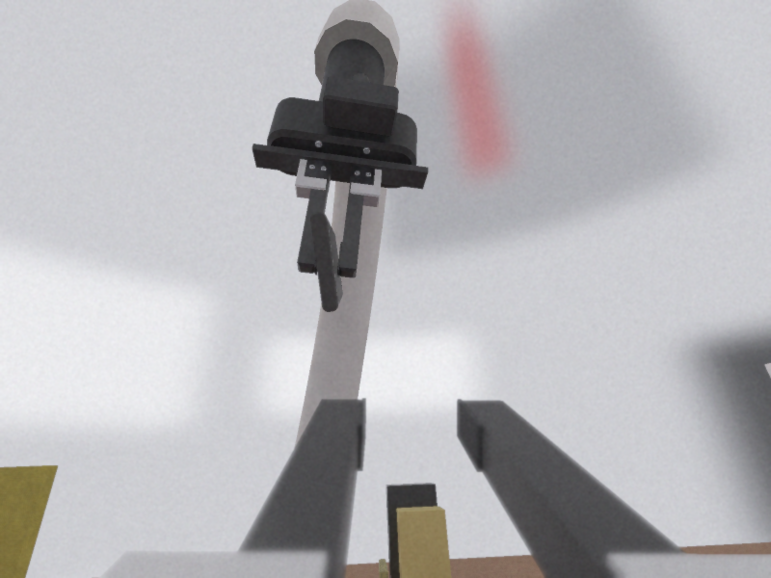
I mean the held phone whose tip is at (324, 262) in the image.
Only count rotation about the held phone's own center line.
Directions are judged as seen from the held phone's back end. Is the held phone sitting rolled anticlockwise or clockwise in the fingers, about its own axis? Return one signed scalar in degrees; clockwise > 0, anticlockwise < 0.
13

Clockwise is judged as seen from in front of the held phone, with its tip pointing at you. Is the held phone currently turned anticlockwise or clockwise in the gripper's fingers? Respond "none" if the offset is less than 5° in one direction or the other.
anticlockwise

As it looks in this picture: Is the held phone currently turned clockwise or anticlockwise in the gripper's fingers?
anticlockwise
